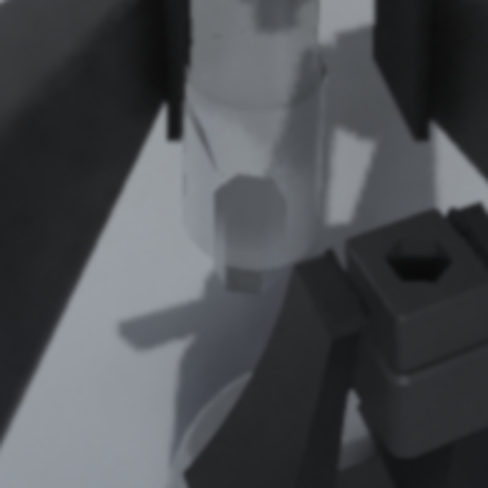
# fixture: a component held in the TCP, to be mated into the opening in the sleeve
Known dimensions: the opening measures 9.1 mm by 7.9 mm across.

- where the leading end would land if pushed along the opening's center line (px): (254, 329)
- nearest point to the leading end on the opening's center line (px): (417, 202)
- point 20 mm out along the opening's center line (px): (416, 141)
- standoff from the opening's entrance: 10 mm
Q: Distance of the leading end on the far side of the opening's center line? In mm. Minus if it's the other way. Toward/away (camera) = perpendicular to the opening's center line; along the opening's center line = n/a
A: -11
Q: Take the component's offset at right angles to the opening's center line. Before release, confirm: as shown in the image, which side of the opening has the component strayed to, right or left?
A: Left
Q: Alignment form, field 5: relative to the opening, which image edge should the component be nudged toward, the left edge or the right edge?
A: Right edge
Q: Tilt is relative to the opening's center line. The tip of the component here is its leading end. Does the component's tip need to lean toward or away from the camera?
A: It needs to lean away from the camera.
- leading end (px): (248, 271)
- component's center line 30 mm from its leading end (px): (252, 66)
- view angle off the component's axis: 47°
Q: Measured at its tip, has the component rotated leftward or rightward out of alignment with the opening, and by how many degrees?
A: Leftward, 5°
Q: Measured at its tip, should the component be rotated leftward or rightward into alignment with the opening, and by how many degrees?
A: Rightward, 5°
